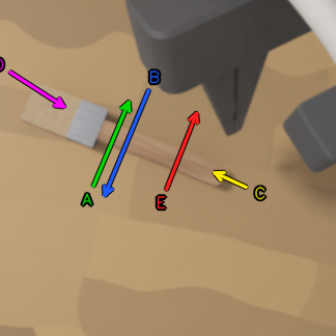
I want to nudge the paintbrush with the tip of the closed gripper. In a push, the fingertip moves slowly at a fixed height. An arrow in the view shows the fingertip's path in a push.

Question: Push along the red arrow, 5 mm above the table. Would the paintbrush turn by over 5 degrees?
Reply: Yes.

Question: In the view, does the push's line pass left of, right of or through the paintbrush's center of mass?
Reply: Right of it

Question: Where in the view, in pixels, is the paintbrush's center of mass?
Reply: (108, 133)
